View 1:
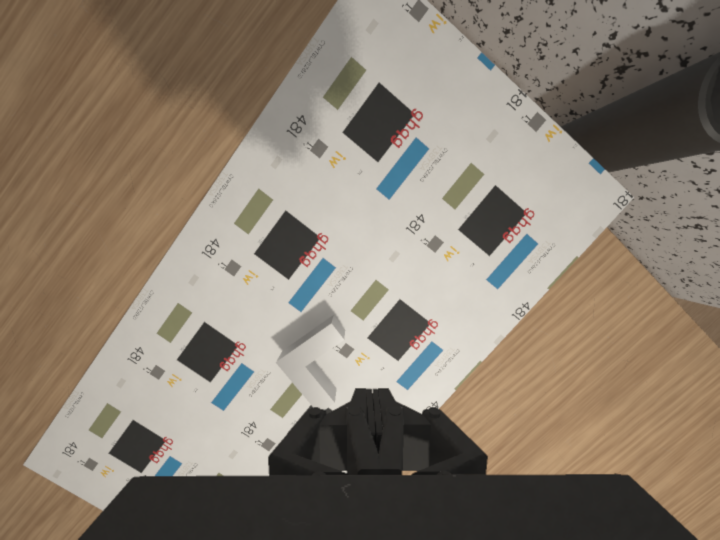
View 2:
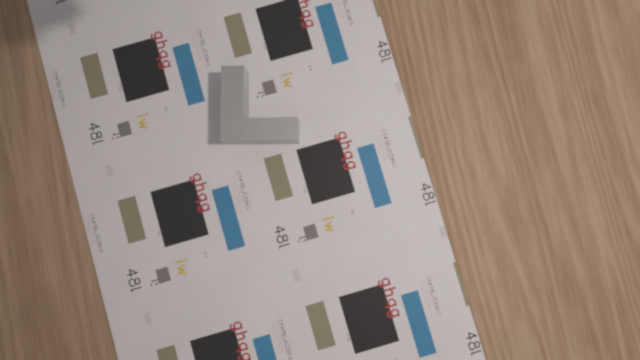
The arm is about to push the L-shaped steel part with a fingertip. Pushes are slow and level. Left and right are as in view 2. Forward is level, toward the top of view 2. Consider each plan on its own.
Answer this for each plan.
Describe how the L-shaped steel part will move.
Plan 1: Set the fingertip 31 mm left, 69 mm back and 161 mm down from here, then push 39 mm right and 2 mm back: It slides, and turns clockwise by about 30° (seen from above).
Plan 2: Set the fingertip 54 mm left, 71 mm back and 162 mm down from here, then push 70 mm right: It slides, and turns clockwise by about 35° (seen from above).
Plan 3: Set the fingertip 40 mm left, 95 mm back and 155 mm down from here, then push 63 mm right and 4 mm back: It slides, and turns counterclockwise by about 40° (seen from above).
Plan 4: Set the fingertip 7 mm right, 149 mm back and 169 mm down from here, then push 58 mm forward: It slides, and turns clockwise by about 30° (seen from above).
